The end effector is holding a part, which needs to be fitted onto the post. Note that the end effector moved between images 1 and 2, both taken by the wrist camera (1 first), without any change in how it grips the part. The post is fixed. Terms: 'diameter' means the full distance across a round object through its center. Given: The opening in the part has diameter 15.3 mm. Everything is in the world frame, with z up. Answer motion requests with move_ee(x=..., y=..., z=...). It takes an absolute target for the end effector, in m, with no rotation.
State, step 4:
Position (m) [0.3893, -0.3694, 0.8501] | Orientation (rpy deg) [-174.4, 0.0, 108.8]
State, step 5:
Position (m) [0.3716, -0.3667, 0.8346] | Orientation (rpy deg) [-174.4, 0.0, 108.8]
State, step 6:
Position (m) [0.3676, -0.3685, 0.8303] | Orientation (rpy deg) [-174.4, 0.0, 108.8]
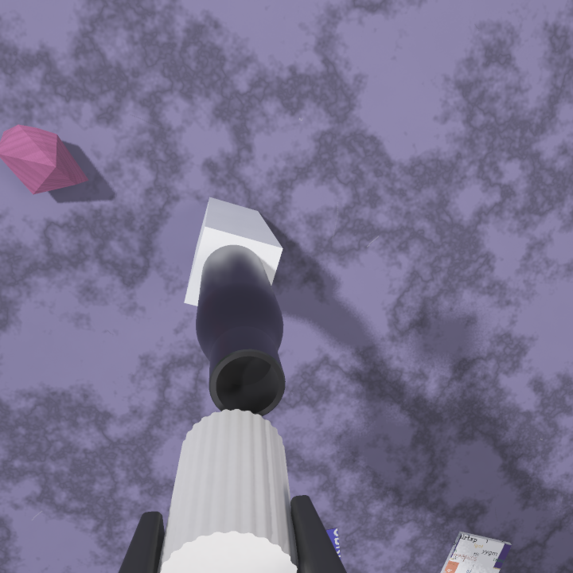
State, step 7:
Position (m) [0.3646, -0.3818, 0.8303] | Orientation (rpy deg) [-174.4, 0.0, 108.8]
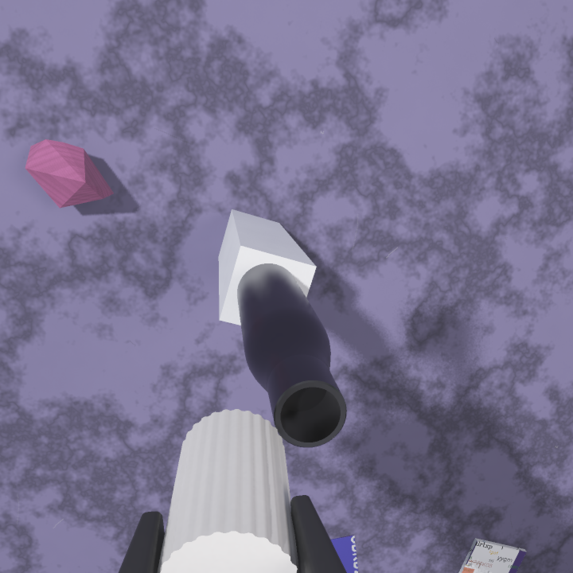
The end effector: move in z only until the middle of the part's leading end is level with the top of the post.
move_ee(x=0.3646, y=-0.3818, z=0.8295)

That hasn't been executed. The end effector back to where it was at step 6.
move_ee(x=0.3676, y=-0.3685, z=0.8303)

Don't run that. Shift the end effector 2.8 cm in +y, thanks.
move_ee(x=0.3646, y=-0.3538, z=0.8303)

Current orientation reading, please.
[-174.4, 0.0, 108.8]
